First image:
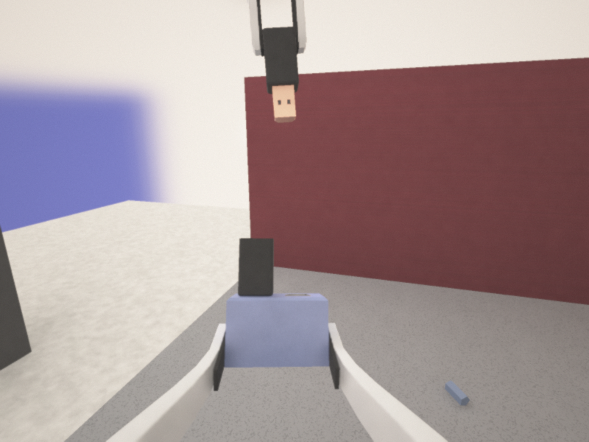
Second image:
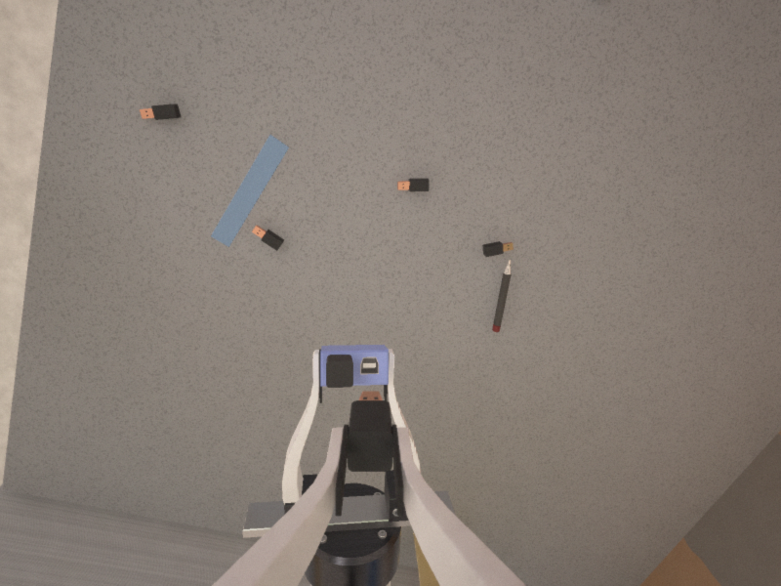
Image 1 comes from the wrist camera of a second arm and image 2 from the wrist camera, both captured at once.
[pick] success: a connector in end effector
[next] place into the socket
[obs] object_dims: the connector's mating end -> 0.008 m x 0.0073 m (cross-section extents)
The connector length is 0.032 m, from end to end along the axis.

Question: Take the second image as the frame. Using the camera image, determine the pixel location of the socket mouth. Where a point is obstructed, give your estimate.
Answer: (369,365)
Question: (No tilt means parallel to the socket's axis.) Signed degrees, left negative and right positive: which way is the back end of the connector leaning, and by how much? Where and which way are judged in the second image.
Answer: -5°
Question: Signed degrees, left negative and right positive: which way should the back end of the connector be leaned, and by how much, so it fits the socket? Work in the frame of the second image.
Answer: +5°
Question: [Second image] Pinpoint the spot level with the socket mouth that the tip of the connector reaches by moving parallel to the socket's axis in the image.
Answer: (359,366)
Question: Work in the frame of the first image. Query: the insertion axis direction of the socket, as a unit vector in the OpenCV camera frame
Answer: [0.00, 0.99, -0.13]
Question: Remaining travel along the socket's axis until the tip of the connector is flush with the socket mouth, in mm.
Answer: 66 mm
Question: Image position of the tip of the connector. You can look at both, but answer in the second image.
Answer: (370,401)
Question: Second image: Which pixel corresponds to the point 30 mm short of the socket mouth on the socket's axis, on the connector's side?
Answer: (375,378)
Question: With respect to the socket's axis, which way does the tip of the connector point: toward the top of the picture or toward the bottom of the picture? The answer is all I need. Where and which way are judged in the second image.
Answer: Up
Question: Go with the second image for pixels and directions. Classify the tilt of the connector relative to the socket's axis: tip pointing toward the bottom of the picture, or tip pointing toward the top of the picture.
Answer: Up
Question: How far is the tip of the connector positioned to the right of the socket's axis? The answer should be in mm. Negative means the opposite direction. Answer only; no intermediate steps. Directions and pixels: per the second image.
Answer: -5
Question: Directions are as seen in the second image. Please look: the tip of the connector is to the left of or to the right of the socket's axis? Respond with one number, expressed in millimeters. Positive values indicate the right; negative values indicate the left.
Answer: -5
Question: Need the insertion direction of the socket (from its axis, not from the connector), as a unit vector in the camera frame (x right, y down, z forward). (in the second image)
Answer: [-0.13, -0.01, 0.99]
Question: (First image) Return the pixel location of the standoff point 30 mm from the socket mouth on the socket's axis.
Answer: (297,213)
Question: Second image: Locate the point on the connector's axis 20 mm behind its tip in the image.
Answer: (370,429)
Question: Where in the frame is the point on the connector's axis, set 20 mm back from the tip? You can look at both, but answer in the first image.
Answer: (281,67)
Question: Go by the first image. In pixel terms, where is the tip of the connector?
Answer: (285,120)
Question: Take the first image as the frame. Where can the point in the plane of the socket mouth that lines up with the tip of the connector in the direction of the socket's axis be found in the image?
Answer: (283,295)
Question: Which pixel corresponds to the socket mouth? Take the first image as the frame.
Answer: (297,295)
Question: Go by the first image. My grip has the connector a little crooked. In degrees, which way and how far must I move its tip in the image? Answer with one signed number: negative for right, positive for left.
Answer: 5°
